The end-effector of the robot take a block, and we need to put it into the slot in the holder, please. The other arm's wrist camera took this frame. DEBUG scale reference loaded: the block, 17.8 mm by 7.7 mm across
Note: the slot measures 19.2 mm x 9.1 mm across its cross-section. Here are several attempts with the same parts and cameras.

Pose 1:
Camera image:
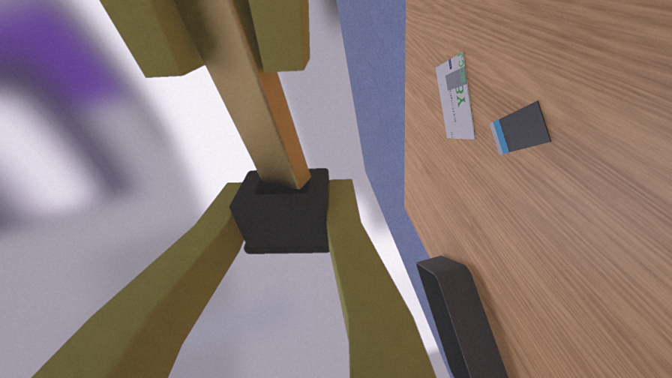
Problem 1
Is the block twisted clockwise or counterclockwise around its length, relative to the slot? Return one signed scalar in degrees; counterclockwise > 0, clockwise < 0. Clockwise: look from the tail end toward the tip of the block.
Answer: -27
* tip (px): (286, 179)
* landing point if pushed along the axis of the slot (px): (287, 185)
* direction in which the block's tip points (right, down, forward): [0.19, 0.76, 0.63]

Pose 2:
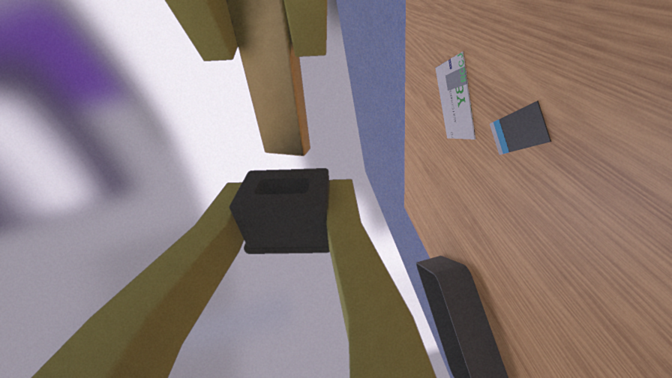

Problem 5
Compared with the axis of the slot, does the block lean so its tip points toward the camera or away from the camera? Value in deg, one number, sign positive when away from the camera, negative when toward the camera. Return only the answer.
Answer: -3

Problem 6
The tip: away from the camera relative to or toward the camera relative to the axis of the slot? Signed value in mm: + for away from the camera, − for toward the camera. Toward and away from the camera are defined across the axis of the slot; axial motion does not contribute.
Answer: 16.5

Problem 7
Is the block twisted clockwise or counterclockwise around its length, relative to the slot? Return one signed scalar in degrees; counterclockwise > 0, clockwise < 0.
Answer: -14
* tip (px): (287, 151)
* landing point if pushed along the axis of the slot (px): (289, 160)
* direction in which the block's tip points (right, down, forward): [0.05, 0.81, 0.59]

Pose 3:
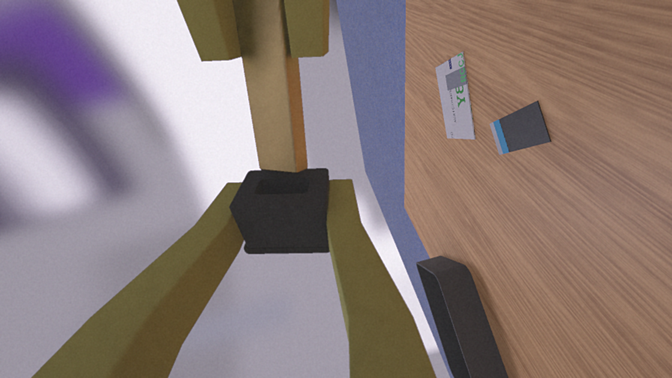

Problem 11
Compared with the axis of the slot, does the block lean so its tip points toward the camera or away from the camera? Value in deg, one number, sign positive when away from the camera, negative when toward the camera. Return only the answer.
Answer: -18

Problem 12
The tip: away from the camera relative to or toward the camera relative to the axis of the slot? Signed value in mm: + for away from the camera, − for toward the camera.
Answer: 5.6

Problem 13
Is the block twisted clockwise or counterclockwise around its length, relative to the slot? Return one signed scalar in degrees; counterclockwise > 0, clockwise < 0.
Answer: -24
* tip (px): (283, 169)
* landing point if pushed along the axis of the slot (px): (285, 176)
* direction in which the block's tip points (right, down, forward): [0.04, 0.94, 0.34]

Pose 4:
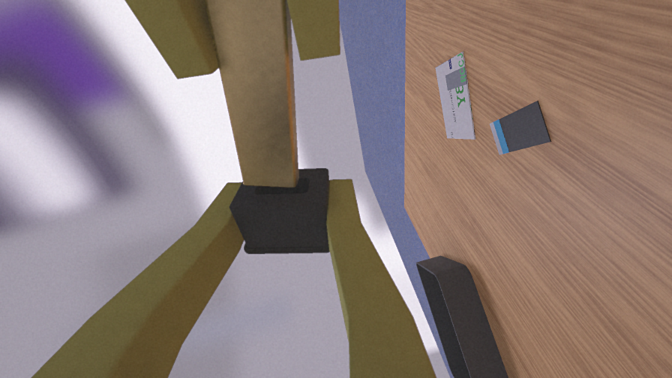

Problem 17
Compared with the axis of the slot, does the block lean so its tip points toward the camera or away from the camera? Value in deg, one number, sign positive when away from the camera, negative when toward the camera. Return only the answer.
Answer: -3

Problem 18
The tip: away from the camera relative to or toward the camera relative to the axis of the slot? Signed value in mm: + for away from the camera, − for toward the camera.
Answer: -1.1

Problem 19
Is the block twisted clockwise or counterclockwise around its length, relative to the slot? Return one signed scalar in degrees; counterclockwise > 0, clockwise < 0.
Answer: 0
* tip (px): (272, 181)
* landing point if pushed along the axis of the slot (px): (274, 189)
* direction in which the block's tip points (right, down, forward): [-0.05, 0.83, 0.56]

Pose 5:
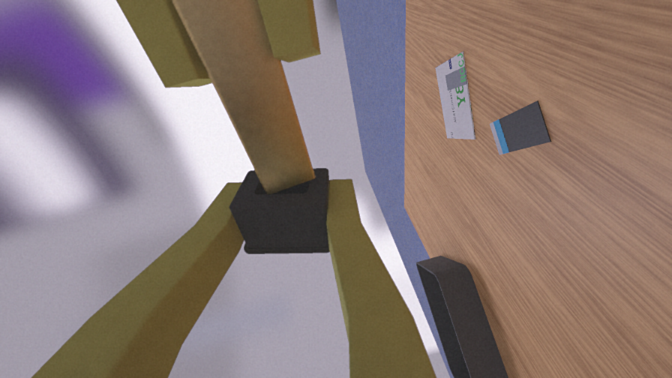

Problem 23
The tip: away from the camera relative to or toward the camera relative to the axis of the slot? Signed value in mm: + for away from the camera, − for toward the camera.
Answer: -1.0

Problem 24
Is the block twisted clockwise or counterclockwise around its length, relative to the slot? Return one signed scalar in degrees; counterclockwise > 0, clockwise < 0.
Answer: 20
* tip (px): (290, 182)
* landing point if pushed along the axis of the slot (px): (291, 185)
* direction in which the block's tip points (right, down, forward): [0.18, 0.76, 0.62]

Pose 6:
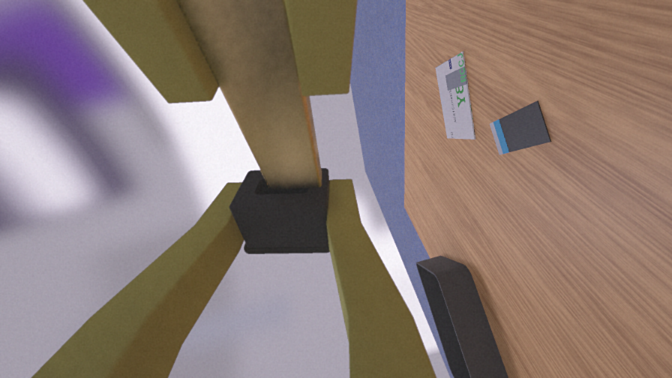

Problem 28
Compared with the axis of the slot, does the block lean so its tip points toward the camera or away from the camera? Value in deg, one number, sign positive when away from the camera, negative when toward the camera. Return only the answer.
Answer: 15

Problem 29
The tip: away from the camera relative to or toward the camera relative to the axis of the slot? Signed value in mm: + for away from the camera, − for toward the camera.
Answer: -3.3

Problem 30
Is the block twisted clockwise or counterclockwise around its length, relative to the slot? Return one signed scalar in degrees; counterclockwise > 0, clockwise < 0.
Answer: 1
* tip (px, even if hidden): (296, 180)
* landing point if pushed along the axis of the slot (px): (297, 188)
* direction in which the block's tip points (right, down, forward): [0.05, 0.57, 0.82]

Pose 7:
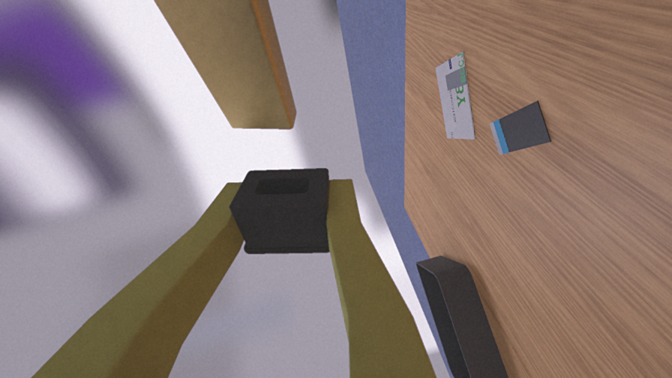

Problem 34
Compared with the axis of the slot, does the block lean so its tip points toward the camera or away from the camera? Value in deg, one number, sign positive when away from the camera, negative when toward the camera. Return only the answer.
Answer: 21

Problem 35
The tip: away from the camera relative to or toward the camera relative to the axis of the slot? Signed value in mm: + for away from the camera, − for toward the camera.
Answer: -2.2

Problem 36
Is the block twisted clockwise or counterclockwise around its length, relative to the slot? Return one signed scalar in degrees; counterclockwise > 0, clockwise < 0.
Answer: -4
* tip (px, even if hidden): (265, 120)
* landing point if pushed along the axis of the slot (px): (282, 189)
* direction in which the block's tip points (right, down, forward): [0.05, 0.48, 0.87]

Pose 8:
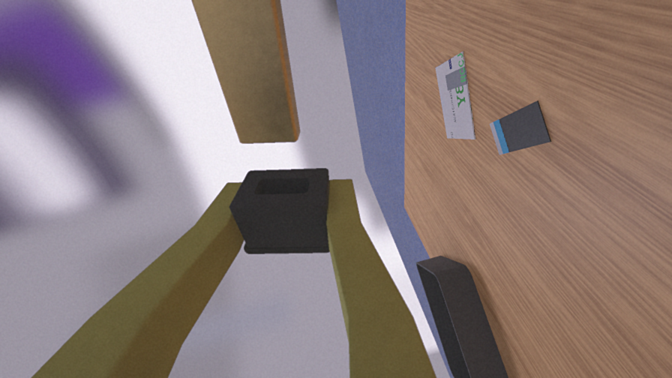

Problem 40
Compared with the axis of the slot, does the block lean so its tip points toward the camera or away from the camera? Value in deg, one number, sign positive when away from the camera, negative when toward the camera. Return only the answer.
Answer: 0

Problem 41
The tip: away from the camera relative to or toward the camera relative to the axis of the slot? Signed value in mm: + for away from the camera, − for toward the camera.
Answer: 0.0

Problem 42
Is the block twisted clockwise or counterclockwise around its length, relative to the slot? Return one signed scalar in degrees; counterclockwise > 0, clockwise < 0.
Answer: 0
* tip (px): (271, 138)
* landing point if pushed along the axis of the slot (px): (282, 185)
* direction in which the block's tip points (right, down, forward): [0.05, 0.77, 0.63]
